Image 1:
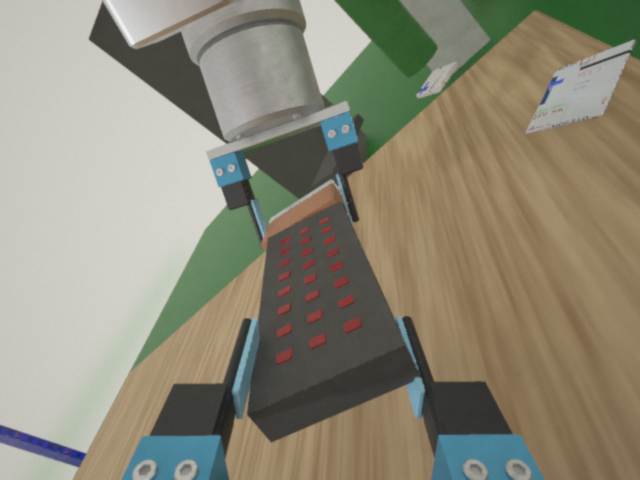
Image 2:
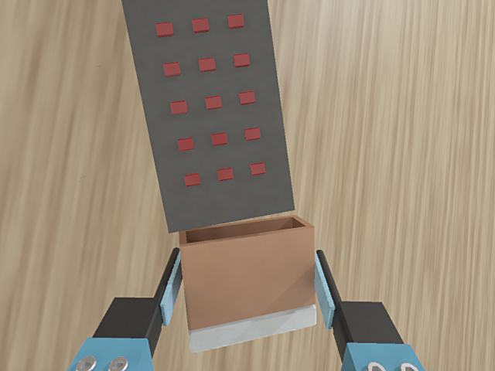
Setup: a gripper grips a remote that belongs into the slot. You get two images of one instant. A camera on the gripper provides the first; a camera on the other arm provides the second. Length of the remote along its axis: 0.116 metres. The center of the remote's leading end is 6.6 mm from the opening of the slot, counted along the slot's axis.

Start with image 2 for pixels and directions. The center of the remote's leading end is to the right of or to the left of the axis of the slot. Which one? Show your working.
Tip at (231, 217), slot at (245, 228)
Gap along the axis ≈ 6.6 mm
Pushed straight in, it lands at (233, 234)
Its miss has a component of 12.4 px left
Scale that way ≈ 2.58 px/mm
Offset = 12.4 / 2.58 = 4.8 mm
Answer: Left
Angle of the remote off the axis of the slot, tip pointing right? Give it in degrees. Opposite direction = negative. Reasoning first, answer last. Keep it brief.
Tip at (231, 217)
50 mm back along its center line: (208, 79)
If it were straight, that would be at (222, 77)
The difference has a component of 13.5 px left
At about 2.9 px/mm, that's 13.5 / 2.9 = 4.7 mm
Its tail end leans asin(4.7 / 50) = 5° that way, so its tip points right
Answer: +5
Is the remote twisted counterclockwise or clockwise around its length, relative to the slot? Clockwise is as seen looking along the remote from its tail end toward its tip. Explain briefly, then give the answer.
Across its tip, its midline runs from (171, 228) to (290, 206)
Matched to the slot, that would run from (170, 230) to (287, 205)
So it's rolled about 7° clockwise
Answer: Clockwise
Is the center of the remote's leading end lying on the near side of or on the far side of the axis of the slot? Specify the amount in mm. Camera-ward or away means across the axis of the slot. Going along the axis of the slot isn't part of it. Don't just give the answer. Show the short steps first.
Image 2: tip at (231, 217), slot at (245, 228)
Image 1: tip at (308, 229), slot at (305, 234)
Let g be the gap along the axis, d the offset away from image 2's camera, and s the offset to the right in image 2
s ≈ -4.8 mm
In image 2 it looks 4.6 mm out along the axis: 0.95 g + 0.32 d + 0.01 s = 4.6
In image 1 it looks -3.5 mm out along the axis: 0.41 g + 0.8 d + 0.45 s = -3.5
Solving: g = 6.6 mm, d = -5.1 mm
Answer: Near side, 5.1 mm
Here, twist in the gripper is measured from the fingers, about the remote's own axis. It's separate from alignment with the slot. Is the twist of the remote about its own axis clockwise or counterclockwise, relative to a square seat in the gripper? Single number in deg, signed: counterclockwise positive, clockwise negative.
+26
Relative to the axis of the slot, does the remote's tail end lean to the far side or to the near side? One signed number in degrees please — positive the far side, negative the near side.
+1
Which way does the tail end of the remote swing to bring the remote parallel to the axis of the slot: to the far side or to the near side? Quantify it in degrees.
Near side, 1 deg
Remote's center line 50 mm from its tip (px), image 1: (315, 273)
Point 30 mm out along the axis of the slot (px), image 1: (302, 259)
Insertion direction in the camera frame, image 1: [0.02, -0.41, 0.91]
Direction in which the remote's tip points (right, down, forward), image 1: [-0.07, -0.40, 0.91]
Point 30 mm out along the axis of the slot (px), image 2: (240, 153)
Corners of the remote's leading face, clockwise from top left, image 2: (173, 223), (285, 203), (295, 210), (168, 233)
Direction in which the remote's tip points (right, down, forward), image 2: [0.15, 0.98, 0.15]
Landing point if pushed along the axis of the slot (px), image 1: (309, 224)
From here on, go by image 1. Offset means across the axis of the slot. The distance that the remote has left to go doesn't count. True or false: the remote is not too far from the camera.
True
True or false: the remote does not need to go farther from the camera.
False
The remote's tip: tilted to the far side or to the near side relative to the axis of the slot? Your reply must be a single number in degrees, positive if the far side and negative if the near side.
+1
